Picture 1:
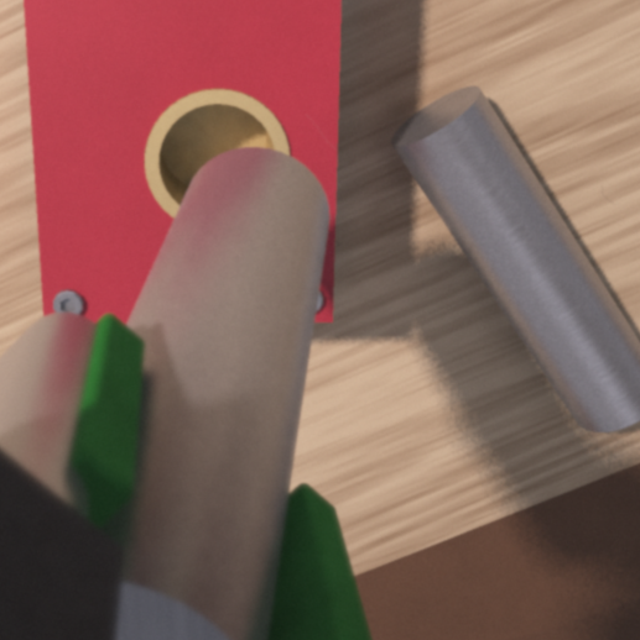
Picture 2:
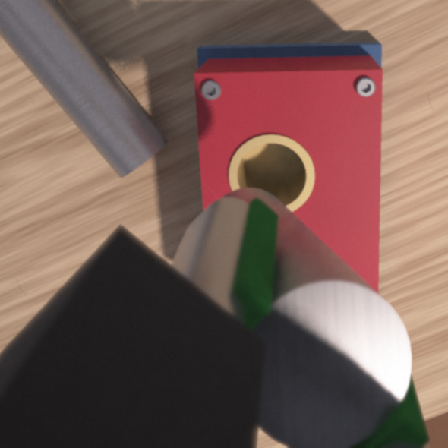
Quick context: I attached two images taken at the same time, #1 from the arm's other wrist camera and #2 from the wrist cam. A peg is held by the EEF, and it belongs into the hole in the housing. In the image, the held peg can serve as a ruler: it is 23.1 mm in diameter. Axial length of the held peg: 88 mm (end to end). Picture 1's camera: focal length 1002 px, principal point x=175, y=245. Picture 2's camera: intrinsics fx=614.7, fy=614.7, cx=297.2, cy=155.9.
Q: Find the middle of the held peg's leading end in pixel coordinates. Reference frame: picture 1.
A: x=256, y=214

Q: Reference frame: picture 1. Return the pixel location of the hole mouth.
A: x=217, y=162

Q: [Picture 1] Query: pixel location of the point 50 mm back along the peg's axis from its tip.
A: x=199, y=405

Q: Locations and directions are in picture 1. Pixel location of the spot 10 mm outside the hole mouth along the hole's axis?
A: x=219, y=173

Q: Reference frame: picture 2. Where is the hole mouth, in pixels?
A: x=271, y=176

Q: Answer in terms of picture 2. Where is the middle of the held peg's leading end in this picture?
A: x=248, y=229

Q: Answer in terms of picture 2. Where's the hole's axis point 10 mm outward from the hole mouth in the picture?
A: x=270, y=186

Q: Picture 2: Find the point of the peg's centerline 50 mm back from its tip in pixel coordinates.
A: x=279, y=283

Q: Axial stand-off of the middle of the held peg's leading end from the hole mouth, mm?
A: 43.2 mm

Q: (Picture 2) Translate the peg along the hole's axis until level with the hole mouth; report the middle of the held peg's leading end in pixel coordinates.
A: x=258, y=178

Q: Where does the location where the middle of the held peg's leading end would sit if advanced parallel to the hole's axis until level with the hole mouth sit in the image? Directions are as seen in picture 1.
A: x=239, y=158

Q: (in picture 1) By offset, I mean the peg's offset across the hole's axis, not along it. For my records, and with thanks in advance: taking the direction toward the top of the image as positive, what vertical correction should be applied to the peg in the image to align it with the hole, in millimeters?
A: -0.7 mm

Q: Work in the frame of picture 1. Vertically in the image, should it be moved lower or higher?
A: Lower

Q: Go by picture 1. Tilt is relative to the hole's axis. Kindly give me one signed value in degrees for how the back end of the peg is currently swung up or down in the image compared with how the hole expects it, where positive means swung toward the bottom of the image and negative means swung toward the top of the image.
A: +11.4°

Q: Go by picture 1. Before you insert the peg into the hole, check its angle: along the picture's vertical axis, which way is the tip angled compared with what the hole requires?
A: Up

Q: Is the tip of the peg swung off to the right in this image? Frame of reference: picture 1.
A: Yes.
